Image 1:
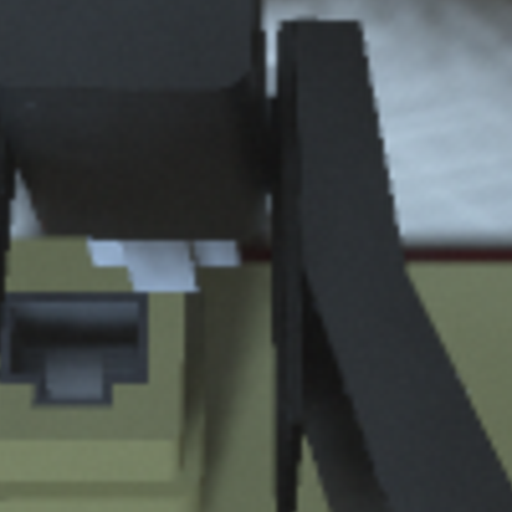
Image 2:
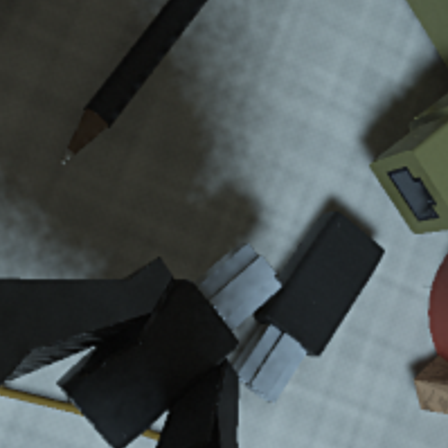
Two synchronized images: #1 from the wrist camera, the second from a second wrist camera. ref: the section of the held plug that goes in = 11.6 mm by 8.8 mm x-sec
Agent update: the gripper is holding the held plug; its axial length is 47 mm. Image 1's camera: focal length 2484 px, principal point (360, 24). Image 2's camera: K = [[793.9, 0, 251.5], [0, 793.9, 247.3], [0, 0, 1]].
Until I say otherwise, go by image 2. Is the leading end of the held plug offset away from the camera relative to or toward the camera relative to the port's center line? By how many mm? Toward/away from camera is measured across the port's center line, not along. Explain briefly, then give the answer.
Image 2: tip at (259, 264), port at (412, 194)
Image 1: tip at (168, 227), port at (74, 337)
Let g be the gap along the axis, d the offset away from image 2's camera, and s the offset downward in image 2
s ≈ -8.8 mm
In image 2 it looks 33.5 mm out along the axis: 0.87 g + 0.48 d + 0.01 s = 33.5
In image 1 it looks 7.4 mm out along the axis: 0.29 g + 0.96 d - 0.02 s = 7.4
Solving: g = 41.3 mm, d = -5.0 mm
So: Toward, 5.0 mm
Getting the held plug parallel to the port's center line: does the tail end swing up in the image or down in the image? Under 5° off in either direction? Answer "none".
none
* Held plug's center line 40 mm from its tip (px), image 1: (128, 44)
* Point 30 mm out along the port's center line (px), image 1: (57, 237)
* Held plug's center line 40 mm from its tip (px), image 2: (113, 393)
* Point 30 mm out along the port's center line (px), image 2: (318, 271)
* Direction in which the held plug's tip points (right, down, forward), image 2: [0.72, -0.62, 0.32]
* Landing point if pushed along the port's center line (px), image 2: (396, 158)
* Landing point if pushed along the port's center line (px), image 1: (173, 366)
